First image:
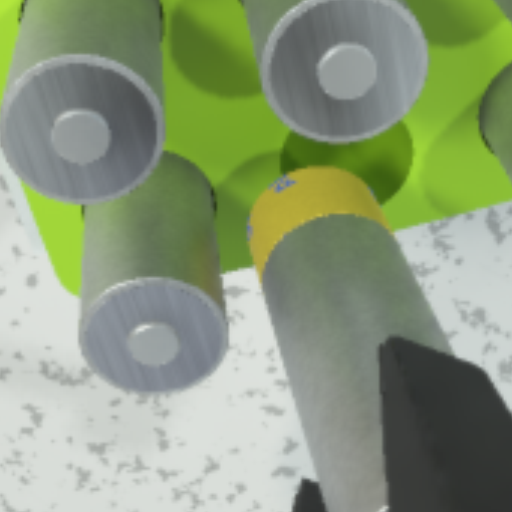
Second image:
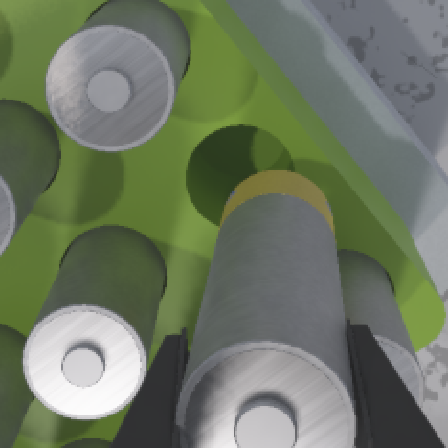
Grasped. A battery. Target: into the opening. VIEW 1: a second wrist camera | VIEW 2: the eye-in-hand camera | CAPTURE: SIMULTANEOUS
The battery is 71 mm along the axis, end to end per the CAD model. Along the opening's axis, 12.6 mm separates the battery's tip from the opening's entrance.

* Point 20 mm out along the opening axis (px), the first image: (370, 225)
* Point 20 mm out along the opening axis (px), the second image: (240, 213)
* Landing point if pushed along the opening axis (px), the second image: (275, 200)
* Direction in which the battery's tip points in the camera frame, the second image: [0.05, -0.13, 0.99]
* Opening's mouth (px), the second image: (240, 178)

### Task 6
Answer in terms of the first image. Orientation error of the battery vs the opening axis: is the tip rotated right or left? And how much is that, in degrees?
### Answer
3 deg left

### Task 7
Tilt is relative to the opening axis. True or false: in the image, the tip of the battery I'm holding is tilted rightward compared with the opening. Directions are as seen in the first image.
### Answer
False
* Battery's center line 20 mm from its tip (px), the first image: (341, 296)
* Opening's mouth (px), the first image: (347, 159)

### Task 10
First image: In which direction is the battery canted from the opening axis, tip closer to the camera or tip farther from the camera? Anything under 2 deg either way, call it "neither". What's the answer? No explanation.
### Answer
neither

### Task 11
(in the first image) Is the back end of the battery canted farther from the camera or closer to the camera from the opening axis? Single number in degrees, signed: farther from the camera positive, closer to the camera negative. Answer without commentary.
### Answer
-1
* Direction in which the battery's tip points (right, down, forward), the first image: [-0.23, -0.36, 0.90]
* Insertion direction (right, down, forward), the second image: [-0.01, -0.16, 0.99]

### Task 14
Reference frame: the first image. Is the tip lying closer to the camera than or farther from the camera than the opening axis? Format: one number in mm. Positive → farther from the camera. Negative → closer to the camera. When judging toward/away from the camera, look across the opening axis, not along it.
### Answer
2
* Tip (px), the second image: (277, 223)
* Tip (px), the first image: (313, 225)
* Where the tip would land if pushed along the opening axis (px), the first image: (302, 184)
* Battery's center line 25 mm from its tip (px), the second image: (274, 274)
